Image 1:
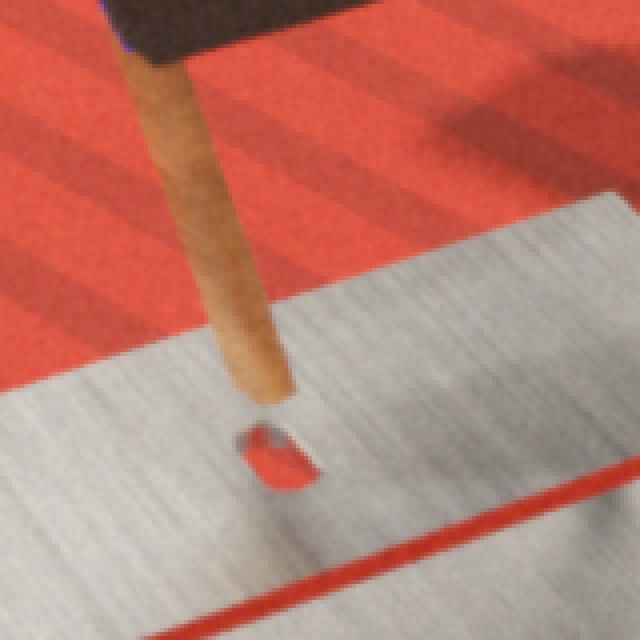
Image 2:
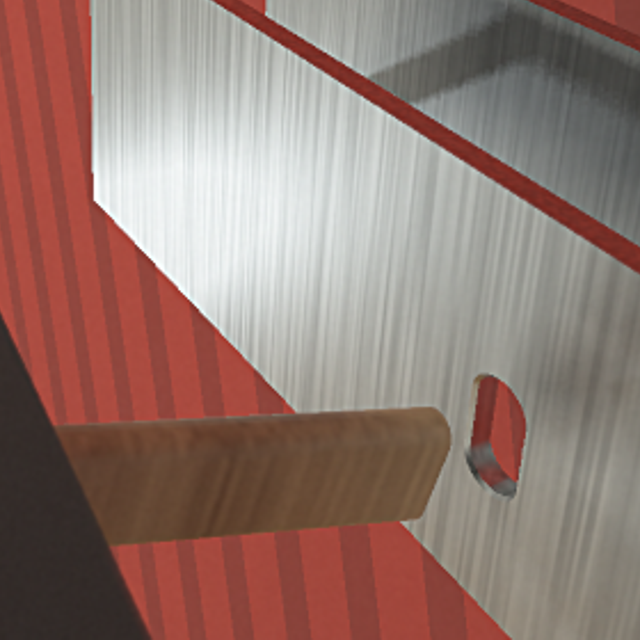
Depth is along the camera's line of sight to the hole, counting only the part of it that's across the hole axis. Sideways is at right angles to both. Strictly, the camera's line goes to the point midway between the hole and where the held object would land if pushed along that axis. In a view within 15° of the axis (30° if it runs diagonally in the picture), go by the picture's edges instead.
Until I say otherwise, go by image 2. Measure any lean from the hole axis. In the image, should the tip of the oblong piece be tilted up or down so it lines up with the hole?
up
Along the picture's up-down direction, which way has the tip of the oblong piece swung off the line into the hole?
Downward
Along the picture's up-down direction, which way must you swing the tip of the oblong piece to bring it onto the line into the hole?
Upward
